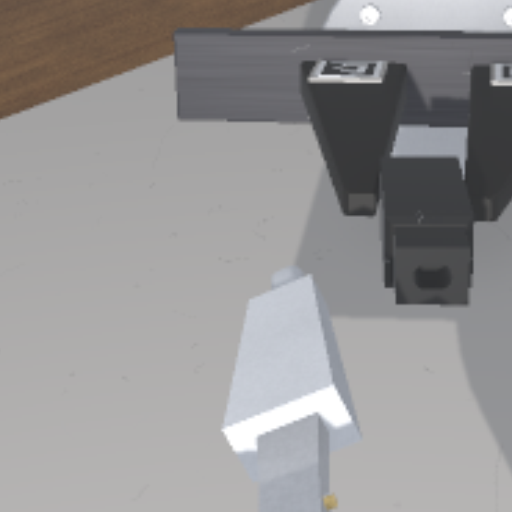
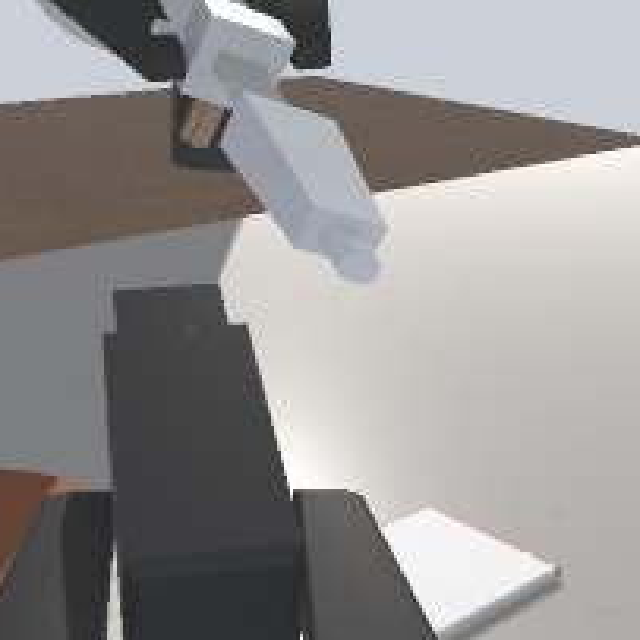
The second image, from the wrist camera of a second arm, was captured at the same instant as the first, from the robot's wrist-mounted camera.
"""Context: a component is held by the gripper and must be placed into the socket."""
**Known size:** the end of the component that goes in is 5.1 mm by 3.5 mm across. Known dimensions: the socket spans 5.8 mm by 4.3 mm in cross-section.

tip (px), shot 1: (287, 278)
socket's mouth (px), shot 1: (432, 276)
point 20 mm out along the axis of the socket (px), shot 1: (442, 340)
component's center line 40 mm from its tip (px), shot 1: (293, 446)
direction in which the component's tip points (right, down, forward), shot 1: [0.01, -0.36, 0.93]
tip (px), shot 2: (360, 269)
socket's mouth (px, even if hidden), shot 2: (167, 324)
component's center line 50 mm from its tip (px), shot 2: (257, 99)
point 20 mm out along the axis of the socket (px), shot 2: (151, 224)
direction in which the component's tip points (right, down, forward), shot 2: [0.19, 0.31, -0.93]
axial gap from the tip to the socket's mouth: 4.7 mm
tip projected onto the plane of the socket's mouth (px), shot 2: (370, 293)
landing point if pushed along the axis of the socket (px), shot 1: (289, 264)
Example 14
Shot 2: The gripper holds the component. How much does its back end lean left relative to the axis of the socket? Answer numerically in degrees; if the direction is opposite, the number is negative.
5
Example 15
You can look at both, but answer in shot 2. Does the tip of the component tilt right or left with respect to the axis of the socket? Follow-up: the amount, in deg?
right, 5°
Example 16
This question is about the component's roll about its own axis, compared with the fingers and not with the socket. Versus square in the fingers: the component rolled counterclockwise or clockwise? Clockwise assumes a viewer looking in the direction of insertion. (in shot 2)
counterclockwise
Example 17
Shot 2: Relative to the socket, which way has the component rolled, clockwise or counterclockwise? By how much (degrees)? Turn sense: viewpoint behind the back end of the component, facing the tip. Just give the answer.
counterclockwise, 24°
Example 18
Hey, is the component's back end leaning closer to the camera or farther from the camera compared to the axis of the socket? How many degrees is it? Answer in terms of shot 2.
farther, 3°
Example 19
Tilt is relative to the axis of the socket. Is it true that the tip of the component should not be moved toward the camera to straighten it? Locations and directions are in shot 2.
Yes
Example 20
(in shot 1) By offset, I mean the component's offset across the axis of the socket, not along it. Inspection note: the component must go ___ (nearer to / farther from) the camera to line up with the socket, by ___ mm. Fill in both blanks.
Farther from, 2.2 mm
